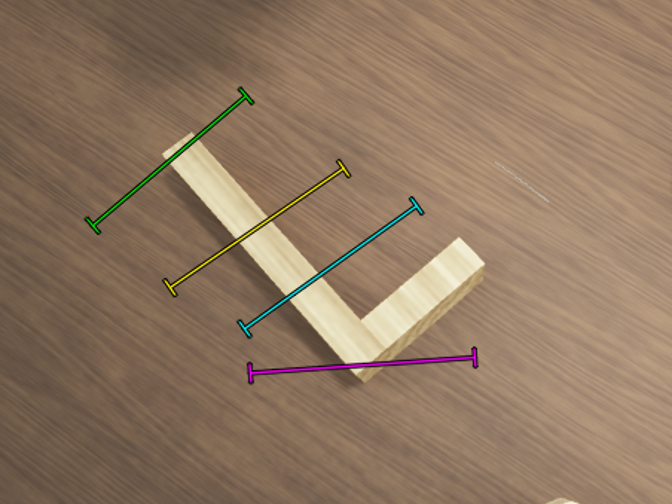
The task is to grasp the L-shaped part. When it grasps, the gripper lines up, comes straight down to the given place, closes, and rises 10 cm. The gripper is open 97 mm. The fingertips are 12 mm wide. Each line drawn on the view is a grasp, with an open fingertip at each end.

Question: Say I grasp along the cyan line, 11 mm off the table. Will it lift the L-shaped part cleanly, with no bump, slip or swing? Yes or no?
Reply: Yes
